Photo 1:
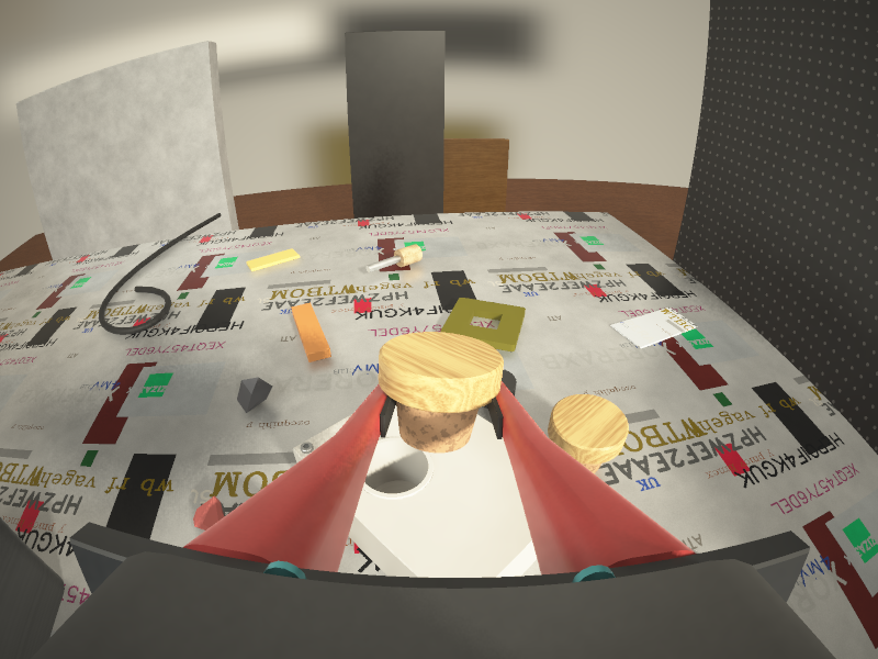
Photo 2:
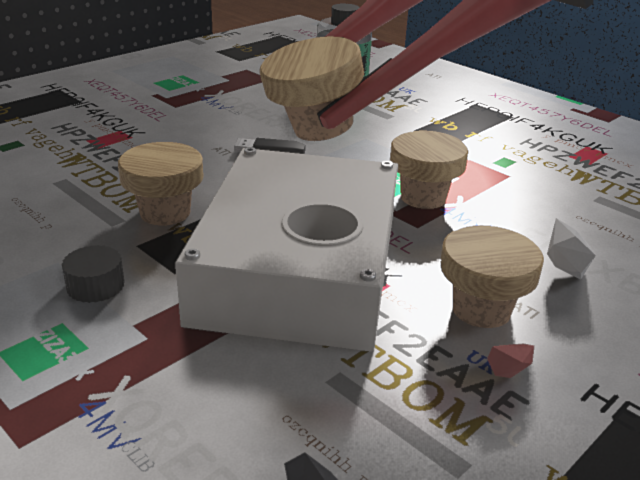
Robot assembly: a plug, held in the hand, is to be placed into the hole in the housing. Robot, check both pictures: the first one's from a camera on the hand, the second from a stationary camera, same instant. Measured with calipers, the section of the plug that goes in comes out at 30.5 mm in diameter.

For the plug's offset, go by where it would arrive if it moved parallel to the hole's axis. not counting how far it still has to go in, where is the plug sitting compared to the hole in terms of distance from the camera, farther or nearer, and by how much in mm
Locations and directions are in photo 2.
farther, 23 mm
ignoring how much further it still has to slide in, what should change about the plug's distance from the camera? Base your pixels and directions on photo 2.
make it closer
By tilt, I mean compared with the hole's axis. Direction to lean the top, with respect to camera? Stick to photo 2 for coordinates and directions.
Away from the camera.
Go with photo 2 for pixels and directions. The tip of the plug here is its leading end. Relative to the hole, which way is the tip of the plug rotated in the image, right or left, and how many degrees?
Right, 13.3 degrees
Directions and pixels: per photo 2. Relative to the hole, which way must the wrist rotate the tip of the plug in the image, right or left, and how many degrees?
Left, 13.3 degrees
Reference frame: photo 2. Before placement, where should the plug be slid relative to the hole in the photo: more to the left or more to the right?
It should be slid more to the right.
